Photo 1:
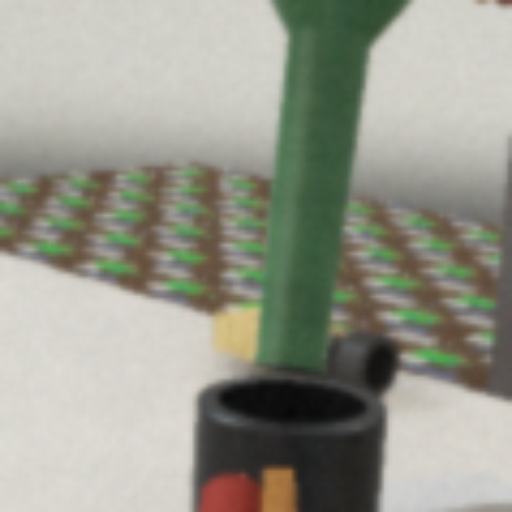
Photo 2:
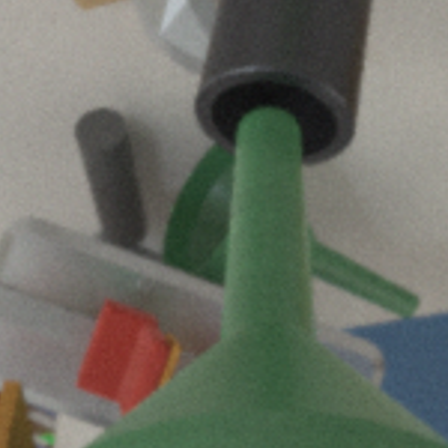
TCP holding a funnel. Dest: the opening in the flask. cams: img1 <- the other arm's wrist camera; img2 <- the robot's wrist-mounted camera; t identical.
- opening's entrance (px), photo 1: (292, 401)
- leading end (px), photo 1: (288, 368)
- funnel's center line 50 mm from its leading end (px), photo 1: (330, 34)
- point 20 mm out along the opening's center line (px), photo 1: (301, 263)
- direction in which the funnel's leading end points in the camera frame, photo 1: [-0.11, 0.97, -0.22]
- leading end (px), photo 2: (268, 133)
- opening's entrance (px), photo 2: (274, 121)
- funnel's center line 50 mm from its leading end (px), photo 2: (268, 361)
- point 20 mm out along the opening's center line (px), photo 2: (254, 224)
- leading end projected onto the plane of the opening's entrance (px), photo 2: (272, 113)
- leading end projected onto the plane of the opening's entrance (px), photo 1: (286, 396)

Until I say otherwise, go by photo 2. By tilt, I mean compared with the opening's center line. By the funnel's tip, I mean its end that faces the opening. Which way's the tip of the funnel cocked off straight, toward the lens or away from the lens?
Away

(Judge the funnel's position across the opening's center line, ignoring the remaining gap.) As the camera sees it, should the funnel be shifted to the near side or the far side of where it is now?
the far side

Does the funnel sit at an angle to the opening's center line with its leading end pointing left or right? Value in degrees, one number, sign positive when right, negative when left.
-6

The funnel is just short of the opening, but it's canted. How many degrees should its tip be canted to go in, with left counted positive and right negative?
-6°
